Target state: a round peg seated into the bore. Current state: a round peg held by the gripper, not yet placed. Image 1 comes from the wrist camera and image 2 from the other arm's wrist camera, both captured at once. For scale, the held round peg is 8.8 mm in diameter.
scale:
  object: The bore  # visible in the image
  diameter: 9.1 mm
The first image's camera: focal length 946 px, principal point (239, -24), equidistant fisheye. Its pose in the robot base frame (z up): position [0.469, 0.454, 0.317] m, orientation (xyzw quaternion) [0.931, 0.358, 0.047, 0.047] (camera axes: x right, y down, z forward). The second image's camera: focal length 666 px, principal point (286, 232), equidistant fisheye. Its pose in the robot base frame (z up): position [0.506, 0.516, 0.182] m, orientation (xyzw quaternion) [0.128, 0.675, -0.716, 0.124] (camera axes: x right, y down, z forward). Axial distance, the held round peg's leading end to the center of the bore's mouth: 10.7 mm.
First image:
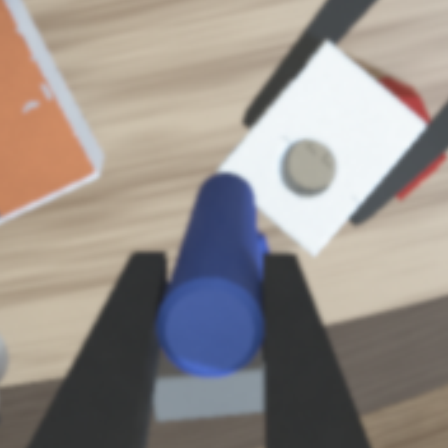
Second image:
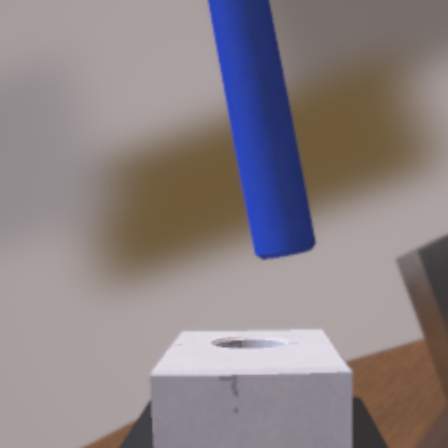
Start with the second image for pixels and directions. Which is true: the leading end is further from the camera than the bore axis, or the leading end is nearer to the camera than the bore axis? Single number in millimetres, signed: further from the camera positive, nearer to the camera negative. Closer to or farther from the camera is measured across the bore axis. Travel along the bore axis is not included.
10.5
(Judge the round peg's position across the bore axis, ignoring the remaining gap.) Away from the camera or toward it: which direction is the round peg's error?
Away from the camera.
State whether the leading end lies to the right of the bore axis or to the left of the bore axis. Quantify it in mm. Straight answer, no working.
5.1 mm right
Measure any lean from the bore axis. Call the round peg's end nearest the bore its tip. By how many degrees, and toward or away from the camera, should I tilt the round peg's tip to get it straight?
2 degrees, toward the camera.
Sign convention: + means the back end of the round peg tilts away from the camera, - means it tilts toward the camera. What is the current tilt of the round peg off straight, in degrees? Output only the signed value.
-2
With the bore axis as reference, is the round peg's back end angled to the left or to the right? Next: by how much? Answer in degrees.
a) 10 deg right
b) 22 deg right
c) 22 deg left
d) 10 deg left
d
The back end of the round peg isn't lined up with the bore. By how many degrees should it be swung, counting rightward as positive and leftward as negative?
+10°
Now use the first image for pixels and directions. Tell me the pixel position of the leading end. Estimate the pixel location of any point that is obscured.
(226, 200)
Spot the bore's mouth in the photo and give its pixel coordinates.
(305, 167)
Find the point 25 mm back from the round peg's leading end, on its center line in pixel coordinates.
(221, 234)
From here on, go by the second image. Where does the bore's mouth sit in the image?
(250, 341)
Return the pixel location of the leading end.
(286, 254)
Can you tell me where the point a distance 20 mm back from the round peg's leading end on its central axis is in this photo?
(260, 116)
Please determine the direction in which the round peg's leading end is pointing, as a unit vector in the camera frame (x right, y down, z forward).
[0.19, 0.98, 0.04]
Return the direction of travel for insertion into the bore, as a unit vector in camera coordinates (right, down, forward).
[0.02, 1.00, 0.00]
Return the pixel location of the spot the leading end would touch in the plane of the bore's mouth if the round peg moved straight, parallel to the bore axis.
(288, 329)
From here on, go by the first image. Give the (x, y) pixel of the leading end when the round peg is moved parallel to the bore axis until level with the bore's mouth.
(237, 194)
